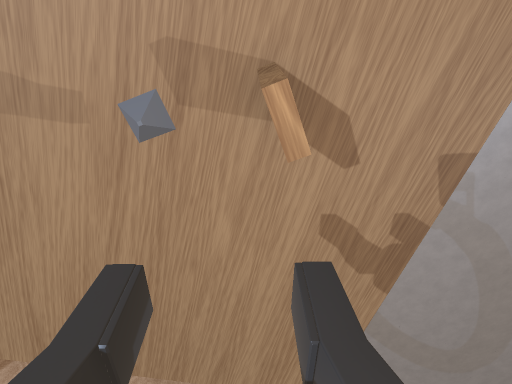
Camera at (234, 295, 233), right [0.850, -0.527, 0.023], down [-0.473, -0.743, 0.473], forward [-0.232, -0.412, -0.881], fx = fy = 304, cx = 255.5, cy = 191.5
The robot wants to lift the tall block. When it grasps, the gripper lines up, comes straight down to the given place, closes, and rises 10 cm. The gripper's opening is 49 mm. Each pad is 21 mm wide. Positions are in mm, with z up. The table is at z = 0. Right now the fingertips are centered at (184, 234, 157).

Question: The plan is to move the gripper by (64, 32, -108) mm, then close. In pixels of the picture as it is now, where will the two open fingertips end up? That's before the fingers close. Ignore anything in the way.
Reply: (253, 63) and (340, 63)

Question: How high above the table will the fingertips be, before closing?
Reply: 49 mm

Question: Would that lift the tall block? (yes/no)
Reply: yes
